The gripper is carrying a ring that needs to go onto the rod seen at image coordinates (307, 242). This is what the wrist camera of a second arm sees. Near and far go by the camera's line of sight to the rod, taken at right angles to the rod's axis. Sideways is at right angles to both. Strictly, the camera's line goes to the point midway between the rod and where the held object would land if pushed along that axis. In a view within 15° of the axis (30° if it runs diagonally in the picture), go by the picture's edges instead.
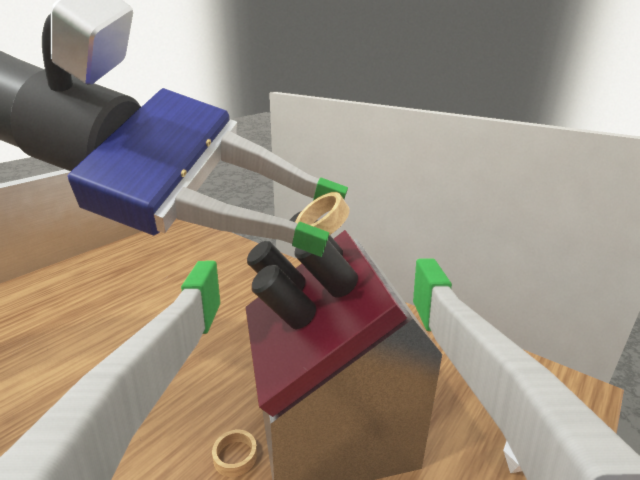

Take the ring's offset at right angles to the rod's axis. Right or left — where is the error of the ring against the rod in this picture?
Right
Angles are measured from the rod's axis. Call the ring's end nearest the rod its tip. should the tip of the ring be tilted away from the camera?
yes
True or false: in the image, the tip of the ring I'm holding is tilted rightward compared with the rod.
False
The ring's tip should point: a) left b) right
b
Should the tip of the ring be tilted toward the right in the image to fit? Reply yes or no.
yes
